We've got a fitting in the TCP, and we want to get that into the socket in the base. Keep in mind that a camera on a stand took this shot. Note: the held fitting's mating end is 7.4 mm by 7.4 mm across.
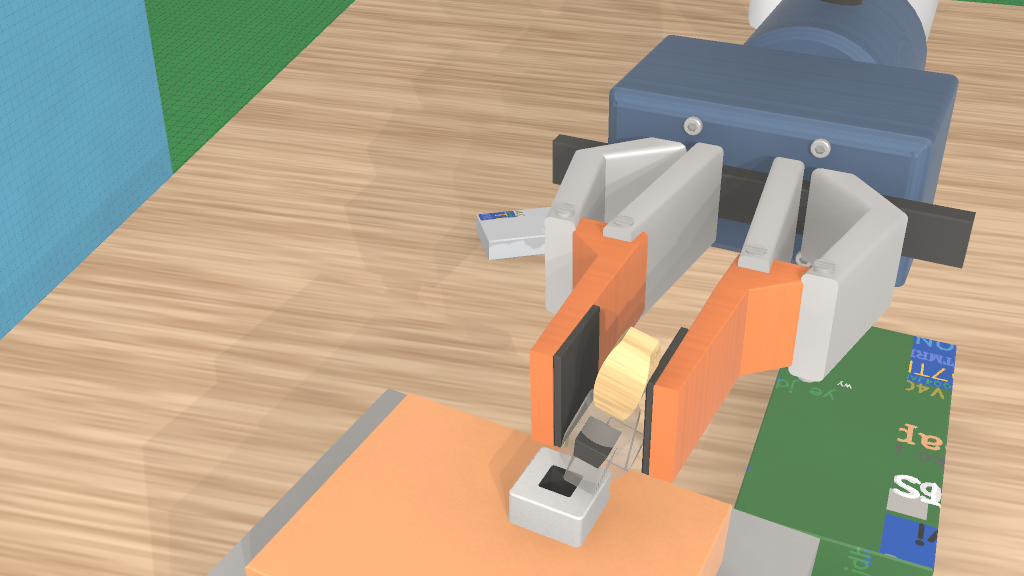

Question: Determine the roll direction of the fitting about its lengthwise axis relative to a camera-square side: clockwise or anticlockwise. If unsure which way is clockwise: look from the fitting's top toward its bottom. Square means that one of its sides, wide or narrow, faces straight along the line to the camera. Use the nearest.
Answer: clockwise

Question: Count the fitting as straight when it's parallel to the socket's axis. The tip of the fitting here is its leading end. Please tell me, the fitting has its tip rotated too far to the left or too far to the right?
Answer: Too far to the left.

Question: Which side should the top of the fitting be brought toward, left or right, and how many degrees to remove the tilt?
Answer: Left, 11°

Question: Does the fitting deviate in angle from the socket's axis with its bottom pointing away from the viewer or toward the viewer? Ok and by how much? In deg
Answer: 9 deg away
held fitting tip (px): (584, 476)
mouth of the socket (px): (561, 480)
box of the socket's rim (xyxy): [537, 464, 584, 497]
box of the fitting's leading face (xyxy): [562, 456, 606, 496]
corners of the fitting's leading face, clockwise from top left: (576, 456), (606, 472), (593, 496), (562, 479)
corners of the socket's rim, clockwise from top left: (552, 464), (584, 475), (569, 497), (537, 485)
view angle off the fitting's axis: 40 deg
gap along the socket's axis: 1.8 mm
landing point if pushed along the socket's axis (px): (584, 482)
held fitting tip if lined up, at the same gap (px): (561, 474)
